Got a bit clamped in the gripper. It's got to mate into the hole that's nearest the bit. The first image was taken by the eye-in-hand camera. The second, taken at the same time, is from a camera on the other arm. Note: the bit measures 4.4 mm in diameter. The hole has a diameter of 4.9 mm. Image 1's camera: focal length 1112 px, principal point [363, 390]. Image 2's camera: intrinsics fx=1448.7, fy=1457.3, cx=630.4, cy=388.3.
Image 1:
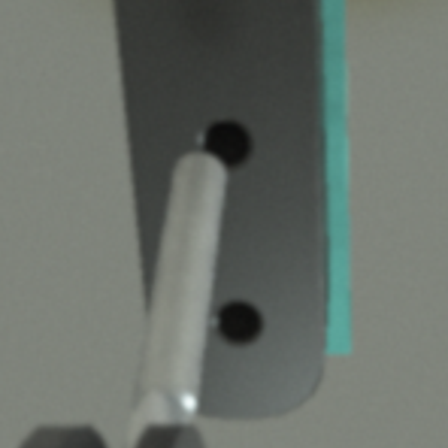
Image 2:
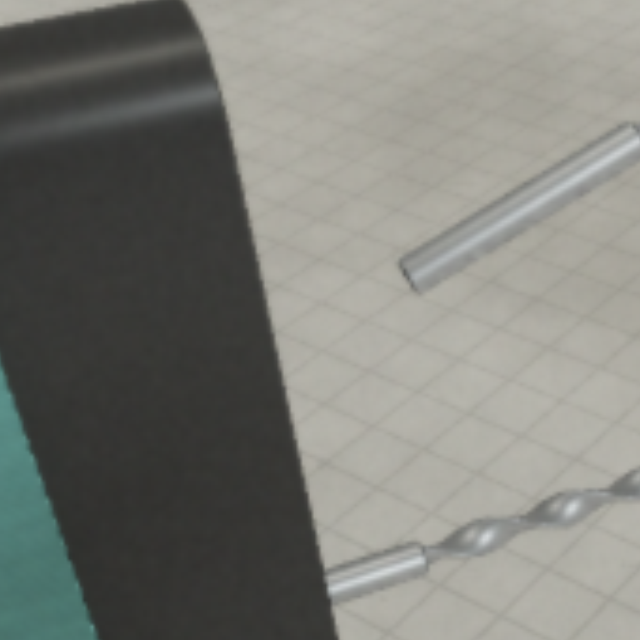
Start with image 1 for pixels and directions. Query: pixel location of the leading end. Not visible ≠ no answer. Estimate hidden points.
[200, 171]
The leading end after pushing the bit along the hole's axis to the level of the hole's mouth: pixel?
[220, 130]
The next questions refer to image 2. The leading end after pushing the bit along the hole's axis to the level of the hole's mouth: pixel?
[257, 318]
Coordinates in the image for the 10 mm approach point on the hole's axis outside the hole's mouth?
[353, 283]
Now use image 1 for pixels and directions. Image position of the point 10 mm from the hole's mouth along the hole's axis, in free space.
[214, 170]
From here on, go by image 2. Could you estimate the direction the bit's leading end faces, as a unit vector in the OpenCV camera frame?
[-0.84, 0.53, -0.10]
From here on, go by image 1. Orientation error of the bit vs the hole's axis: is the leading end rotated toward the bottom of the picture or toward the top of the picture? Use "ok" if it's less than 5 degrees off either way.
Up
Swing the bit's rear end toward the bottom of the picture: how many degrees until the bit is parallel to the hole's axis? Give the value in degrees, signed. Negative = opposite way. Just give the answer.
-20
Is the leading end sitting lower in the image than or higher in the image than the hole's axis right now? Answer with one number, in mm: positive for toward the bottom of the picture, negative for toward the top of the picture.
-1
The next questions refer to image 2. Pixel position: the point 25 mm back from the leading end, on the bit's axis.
[609, 155]
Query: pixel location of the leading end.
[406, 279]
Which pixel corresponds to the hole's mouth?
[256, 309]
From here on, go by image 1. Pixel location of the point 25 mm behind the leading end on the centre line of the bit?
[169, 372]
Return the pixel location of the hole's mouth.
[226, 144]
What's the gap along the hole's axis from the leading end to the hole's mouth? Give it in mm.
16 mm
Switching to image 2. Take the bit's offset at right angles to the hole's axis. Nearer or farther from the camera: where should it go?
nearer
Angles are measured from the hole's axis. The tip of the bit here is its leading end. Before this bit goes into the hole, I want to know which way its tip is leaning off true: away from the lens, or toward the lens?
Away from the lens
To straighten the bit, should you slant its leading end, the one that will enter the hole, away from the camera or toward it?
toward
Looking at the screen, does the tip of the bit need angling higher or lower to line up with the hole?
Higher
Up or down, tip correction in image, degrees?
Up 16°
